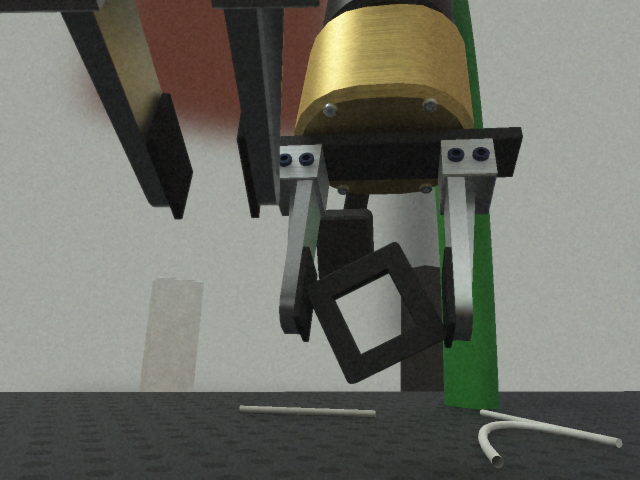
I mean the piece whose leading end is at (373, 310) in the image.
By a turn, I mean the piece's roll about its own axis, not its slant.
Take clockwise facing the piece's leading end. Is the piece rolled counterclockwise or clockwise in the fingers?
Counterclockwise
